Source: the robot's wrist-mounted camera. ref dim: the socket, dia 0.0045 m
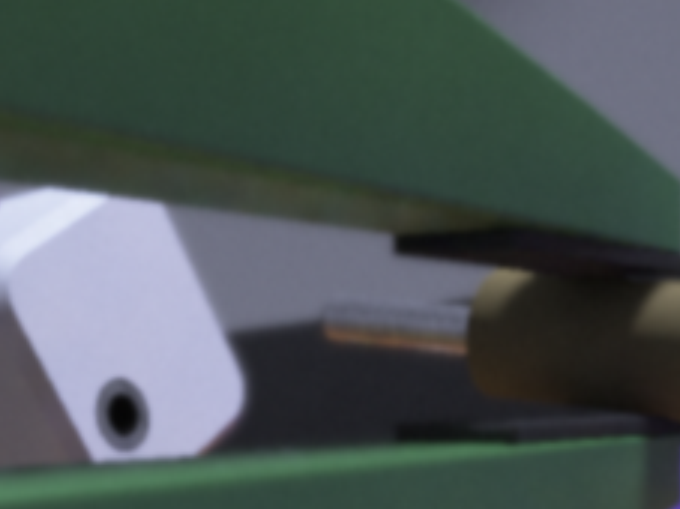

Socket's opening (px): (122, 415)
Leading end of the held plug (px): (329, 316)
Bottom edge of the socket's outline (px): (126, 437)
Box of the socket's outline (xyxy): [106, 392, 138, 437]
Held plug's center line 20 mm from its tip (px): (519, 335)
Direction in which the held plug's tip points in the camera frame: [-0.86, -0.16, 0.49]
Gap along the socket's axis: 28 mm
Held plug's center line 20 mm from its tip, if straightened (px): (518, 285)
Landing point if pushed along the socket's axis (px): (109, 351)

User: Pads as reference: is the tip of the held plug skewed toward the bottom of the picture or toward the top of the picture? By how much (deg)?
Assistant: 6 degrees up

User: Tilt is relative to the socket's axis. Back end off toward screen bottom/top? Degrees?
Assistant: Toward screen bottom, 12°

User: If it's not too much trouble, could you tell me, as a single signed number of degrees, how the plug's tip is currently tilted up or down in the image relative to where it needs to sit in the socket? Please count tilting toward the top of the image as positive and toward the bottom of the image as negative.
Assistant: +12°

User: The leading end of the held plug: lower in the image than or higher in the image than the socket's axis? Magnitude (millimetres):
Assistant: 6 mm higher
